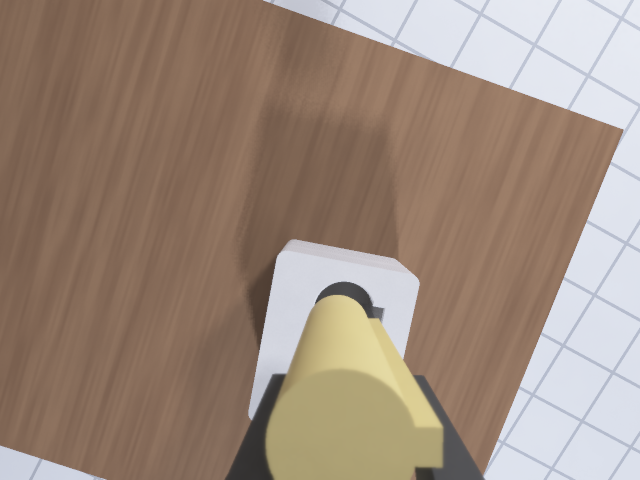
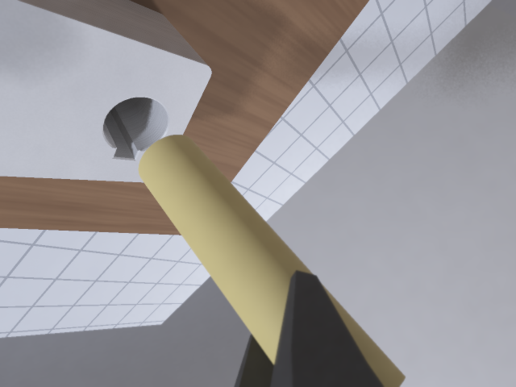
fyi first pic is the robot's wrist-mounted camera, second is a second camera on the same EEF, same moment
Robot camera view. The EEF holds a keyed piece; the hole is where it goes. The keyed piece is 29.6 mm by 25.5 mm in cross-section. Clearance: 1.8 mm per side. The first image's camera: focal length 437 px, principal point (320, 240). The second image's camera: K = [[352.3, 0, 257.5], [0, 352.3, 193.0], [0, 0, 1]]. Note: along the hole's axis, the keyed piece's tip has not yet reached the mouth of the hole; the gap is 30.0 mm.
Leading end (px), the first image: (337, 325)
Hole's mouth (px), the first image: (343, 311)
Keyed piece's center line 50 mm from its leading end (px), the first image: (338, 357)
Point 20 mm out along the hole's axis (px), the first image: (346, 323)
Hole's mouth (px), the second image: (137, 126)
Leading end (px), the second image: (168, 161)
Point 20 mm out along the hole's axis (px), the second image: (153, 154)
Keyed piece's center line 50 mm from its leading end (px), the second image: (240, 250)
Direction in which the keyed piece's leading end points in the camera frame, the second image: [-0.60, -0.64, 0.48]
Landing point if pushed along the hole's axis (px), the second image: (143, 118)
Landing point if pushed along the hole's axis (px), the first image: (335, 307)

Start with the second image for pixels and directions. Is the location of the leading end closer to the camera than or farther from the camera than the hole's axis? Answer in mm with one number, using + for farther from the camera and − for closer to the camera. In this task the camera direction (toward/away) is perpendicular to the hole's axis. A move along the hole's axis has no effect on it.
-2.4

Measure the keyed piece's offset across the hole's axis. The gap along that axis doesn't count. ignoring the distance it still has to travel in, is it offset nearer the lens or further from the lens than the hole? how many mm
nearer the lens, 2.4 mm

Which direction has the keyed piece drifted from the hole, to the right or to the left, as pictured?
It has drifted to the right.

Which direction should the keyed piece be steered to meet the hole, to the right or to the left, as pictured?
It should be steered to the left.

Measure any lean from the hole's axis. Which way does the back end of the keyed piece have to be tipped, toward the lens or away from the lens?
Toward the lens

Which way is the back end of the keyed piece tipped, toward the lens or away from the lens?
Away from the lens

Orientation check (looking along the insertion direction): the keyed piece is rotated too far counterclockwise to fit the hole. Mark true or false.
True

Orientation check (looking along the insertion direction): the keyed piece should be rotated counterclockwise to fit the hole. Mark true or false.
False

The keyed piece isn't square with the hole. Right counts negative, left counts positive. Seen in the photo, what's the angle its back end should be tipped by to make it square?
6°

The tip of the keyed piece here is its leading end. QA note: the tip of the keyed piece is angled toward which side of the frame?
Left

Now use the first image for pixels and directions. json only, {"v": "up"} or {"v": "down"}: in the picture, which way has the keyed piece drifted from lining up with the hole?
{"v": "up"}
